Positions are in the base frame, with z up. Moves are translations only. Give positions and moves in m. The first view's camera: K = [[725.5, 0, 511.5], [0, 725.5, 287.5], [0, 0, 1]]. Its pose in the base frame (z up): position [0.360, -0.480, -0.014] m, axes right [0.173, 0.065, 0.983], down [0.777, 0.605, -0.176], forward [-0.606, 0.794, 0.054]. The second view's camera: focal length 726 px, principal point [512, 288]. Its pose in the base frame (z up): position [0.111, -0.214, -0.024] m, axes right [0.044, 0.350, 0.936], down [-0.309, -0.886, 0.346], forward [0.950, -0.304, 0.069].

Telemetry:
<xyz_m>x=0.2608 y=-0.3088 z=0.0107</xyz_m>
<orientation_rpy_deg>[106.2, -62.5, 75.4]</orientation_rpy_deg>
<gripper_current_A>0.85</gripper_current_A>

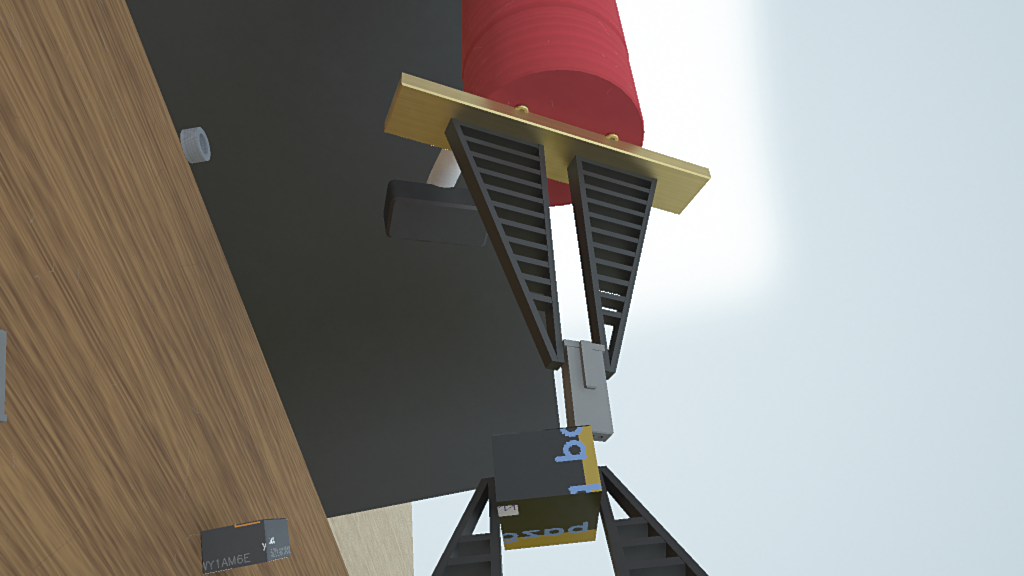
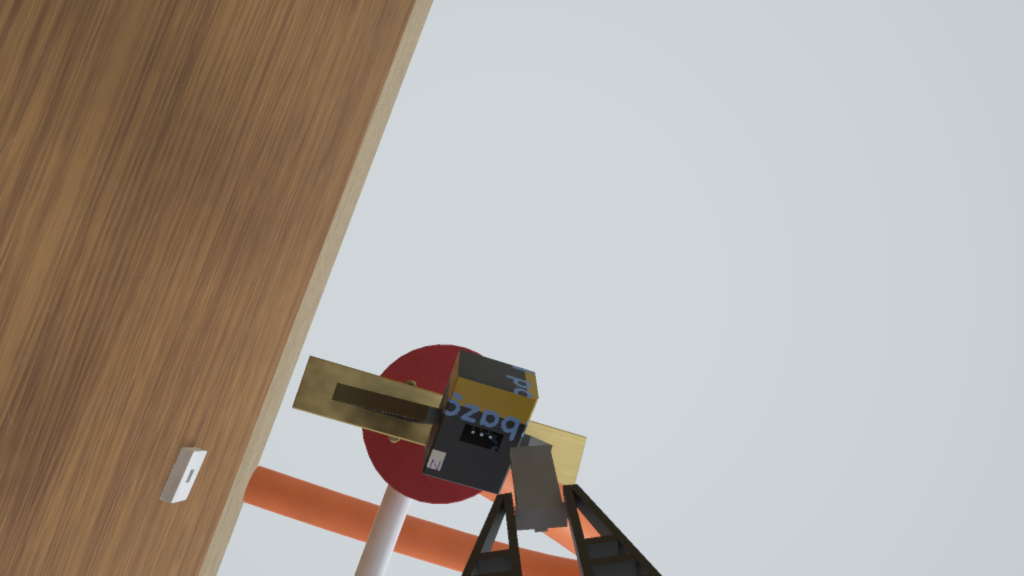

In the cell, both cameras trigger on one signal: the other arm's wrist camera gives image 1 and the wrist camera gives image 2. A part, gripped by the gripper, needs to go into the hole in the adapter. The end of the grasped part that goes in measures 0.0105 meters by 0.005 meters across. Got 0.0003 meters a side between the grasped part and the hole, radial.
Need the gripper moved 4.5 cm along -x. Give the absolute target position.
x=0.2158 y=-0.3088 z=0.0107
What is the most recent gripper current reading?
0.85 A
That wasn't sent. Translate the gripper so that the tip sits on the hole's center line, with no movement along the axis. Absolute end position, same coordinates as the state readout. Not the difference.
x=0.2597 y=-0.3119 z=-0.0017
